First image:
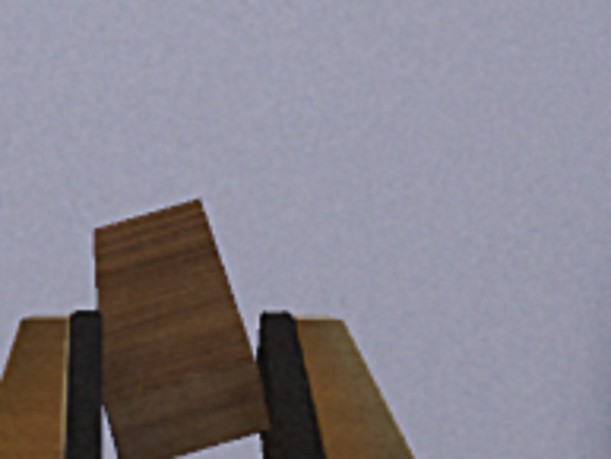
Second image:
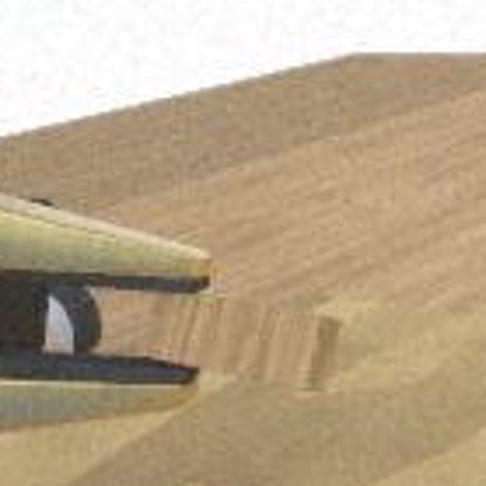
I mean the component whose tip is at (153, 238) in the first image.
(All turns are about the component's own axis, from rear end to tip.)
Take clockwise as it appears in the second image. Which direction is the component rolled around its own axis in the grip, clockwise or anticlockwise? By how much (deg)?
clockwise, 16 deg

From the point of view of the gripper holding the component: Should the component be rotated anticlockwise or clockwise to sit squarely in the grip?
clockwise

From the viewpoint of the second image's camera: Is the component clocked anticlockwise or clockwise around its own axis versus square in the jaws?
clockwise

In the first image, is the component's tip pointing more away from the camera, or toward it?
away

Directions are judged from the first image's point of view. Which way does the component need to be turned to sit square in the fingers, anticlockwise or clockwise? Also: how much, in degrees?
clockwise, 16 deg
